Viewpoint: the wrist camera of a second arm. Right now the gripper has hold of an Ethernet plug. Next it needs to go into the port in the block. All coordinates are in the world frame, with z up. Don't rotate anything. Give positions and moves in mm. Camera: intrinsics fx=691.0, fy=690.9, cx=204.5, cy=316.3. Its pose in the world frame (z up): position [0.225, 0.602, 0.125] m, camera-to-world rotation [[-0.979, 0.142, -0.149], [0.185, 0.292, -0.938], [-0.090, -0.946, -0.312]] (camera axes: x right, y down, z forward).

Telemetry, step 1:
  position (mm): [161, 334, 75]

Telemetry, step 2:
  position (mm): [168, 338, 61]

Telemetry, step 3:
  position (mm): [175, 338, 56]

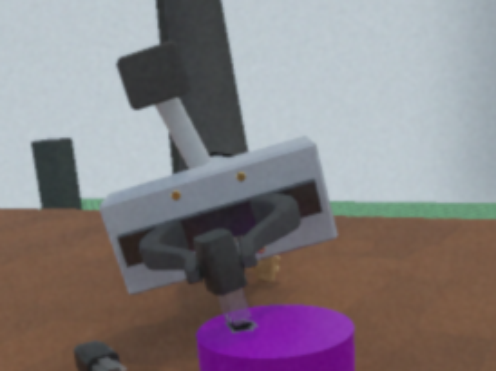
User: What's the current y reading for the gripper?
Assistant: 338
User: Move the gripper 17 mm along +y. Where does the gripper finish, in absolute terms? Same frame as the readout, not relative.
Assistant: [175, 355, 56]
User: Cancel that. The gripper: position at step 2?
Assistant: [168, 338, 61]
